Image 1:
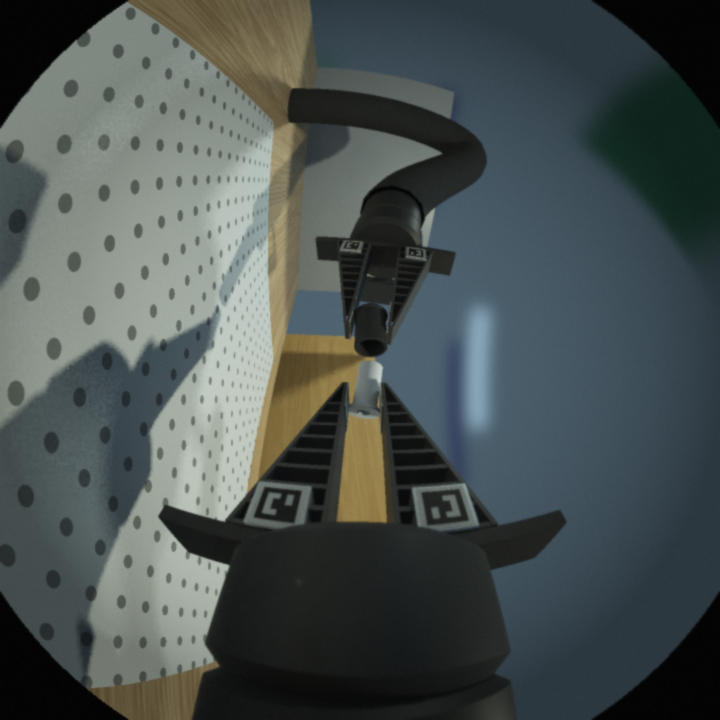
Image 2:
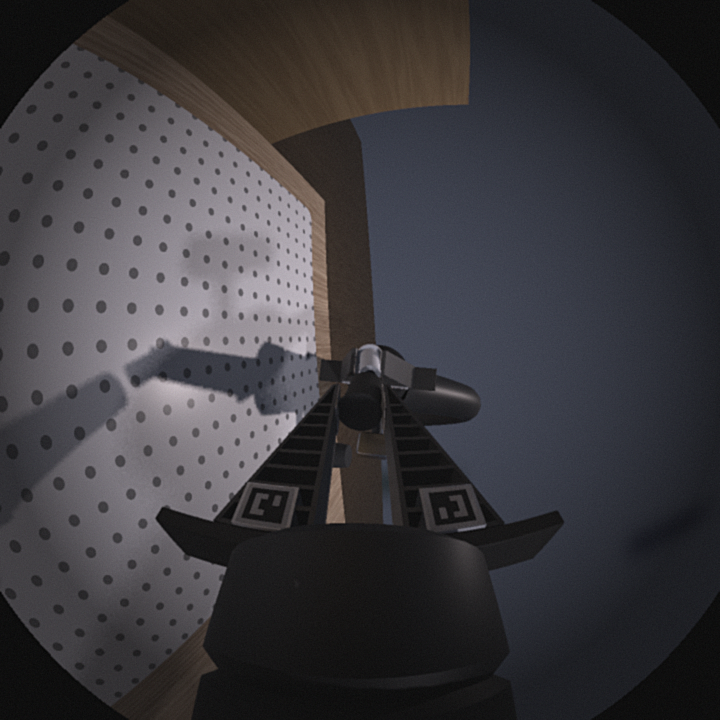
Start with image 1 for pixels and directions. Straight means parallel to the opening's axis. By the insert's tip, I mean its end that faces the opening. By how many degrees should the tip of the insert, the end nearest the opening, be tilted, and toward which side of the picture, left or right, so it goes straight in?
8° to the left
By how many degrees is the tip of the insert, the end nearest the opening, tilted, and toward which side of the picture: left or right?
8° to the right
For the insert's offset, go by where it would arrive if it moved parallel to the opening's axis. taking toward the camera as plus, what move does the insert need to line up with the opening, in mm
+1.9 mm
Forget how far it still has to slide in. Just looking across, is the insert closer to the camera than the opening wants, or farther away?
farther away
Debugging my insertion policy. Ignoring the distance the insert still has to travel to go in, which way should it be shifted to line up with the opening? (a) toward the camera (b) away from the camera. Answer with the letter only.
a
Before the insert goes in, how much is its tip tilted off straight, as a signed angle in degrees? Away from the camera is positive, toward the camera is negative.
-3°
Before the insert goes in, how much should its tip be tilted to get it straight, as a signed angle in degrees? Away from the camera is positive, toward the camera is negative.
+3°
